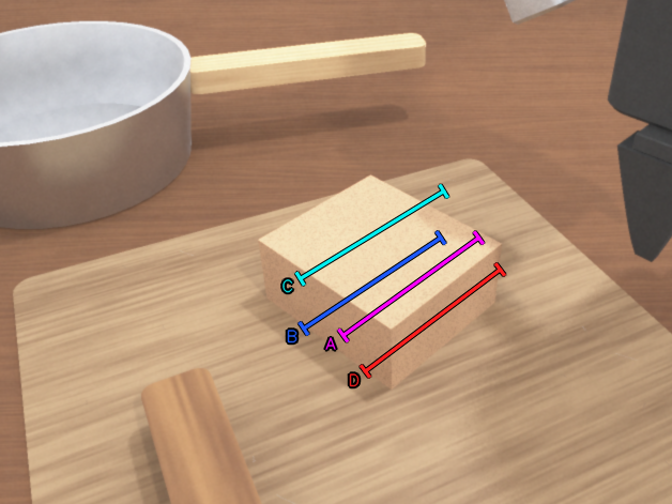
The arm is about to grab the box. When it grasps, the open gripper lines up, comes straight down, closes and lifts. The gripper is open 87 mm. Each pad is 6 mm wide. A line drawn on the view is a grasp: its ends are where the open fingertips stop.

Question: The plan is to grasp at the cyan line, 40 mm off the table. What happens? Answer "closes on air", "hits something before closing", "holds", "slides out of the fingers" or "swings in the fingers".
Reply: closes on air
